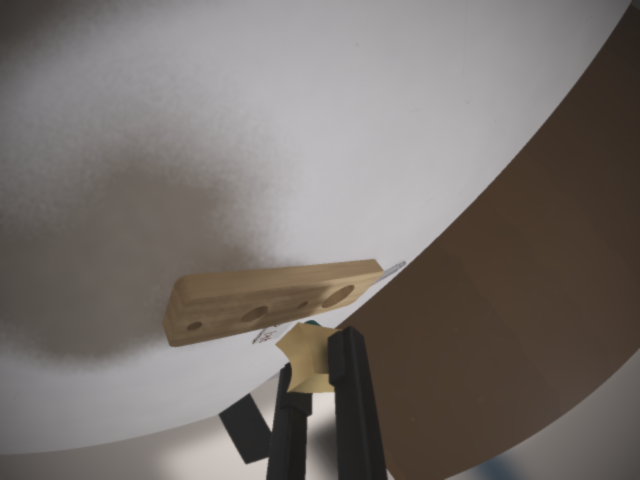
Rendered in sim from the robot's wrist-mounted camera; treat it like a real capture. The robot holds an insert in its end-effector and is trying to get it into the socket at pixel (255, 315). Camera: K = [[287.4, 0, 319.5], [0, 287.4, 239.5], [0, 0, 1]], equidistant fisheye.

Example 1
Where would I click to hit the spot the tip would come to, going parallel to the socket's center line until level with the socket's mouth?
(301, 310)

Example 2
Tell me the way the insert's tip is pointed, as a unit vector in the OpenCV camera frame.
[-0.28, -0.64, 0.71]

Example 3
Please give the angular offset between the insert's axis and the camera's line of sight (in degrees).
59.4

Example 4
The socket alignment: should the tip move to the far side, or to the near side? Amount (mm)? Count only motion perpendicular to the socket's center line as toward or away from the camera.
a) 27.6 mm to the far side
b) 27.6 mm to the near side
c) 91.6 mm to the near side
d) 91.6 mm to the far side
b

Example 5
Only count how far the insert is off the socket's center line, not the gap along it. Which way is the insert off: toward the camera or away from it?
Away from the camera, 27.6 mm.

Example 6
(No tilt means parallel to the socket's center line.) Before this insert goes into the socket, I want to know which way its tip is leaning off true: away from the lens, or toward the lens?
Away from the lens

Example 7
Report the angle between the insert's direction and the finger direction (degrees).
24.9

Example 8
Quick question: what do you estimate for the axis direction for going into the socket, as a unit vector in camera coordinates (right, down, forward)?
[-0.51, -0.73, 0.46]

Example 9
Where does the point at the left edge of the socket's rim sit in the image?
(242, 322)

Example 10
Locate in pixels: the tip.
(309, 323)

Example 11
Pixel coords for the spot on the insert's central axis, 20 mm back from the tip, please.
(319, 354)

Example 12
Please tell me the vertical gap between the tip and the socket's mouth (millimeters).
9.5
